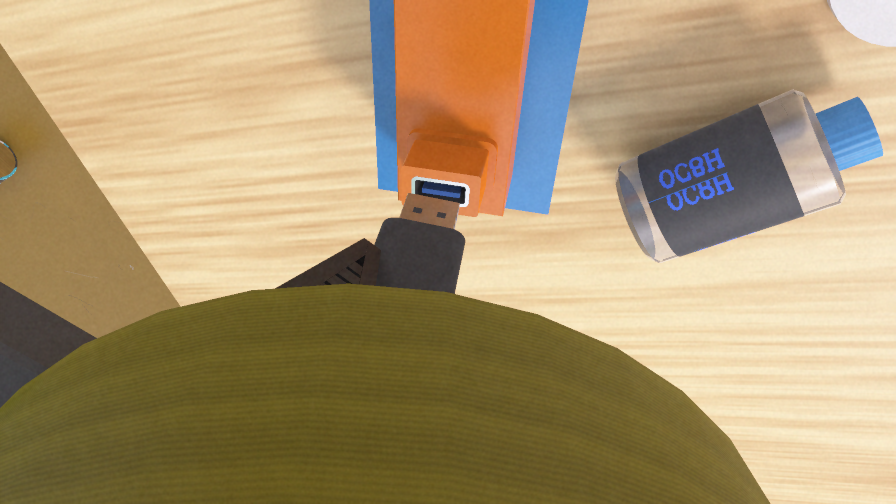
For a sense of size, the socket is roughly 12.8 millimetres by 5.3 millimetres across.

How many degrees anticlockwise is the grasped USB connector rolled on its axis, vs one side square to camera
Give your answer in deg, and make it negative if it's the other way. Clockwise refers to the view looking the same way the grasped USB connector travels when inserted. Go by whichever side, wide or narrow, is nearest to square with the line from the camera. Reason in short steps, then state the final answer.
Across its tip, its midline runs from (407, 199) to (458, 210)
Square to the camera, that would run from (407, 197) to (458, 212)
So it's rolled about 6° anticlockwise
Answer: 6

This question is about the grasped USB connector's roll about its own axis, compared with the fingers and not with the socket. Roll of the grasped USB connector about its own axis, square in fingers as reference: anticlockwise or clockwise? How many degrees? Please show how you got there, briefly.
Across its tip, its midline runs from (407, 199) to (458, 210)
Square in the fingers, that would run from (412, 189) to (453, 220)
So it's rolled about 32° anticlockwise
Answer: Anticlockwise, 32°

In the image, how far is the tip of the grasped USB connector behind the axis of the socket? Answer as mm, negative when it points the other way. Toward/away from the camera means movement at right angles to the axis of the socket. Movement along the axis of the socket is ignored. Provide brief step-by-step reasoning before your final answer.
Tip at (432, 205), socket at (440, 191)
Gap along the axis ≈ 12.0 mm
Pushed straight in, it lands at (443, 176)
Its miss has a component of 15.7 px toward the viewer
Scale that way ≈ 3.34 px/mm
Offset = 15.7 / 3.34 = 4.7 mm
Answer: -4.7

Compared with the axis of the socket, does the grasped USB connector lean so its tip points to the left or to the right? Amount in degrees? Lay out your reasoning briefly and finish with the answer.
Tip at (432, 205)
20 mm back along its center line: (415, 264)
If it were straight, that would be at (411, 262)
The difference has a component of 5.2 px to the right
At about 4.97 px/mm, that's 5.2 / 4.97 = 1.0 mm
Its back end leans asin(1.0 / 20) = 3° that way, so its tip points to the left
Answer: Left, 3°

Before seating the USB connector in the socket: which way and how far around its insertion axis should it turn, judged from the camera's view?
counterclockwise 6°

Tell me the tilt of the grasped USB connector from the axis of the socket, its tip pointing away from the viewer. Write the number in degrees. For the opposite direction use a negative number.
-1
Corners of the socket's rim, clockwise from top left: (415, 179), (466, 186), (464, 204), (414, 196)
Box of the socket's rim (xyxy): [414, 179, 466, 204]
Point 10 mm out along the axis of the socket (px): (431, 215)
